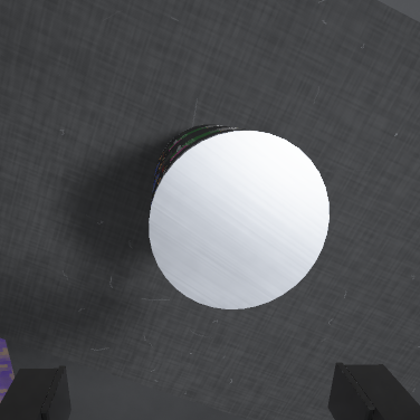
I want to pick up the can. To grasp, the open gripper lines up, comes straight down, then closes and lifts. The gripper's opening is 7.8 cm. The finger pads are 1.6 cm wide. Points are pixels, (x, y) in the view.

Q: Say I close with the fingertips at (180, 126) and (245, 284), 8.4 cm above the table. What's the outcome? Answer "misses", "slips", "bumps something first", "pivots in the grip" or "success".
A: success
